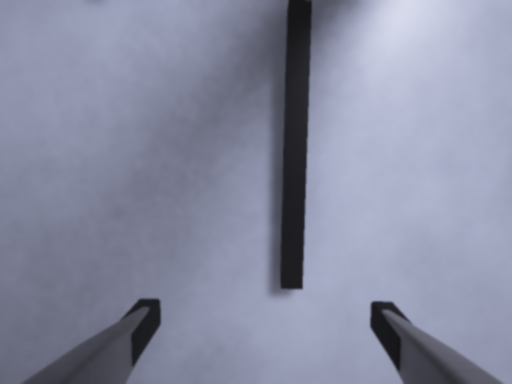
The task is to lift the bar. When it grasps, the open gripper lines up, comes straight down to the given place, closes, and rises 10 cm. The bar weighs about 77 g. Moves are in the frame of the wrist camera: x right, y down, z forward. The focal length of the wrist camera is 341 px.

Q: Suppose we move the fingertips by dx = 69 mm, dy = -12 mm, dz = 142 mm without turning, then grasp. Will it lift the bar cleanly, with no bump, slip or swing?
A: No

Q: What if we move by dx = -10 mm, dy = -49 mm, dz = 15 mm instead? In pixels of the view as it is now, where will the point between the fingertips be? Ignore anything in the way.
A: (242, 198)

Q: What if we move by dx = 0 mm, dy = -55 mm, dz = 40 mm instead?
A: (262, 187)

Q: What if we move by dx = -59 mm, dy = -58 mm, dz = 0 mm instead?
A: (128, 177)

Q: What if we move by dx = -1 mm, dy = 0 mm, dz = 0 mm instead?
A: (262, 313)
